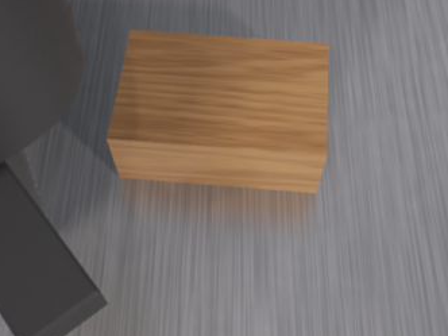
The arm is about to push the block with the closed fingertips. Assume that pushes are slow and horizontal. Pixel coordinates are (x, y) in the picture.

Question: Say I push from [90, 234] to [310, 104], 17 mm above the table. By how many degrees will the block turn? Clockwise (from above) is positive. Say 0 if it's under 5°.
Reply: -30
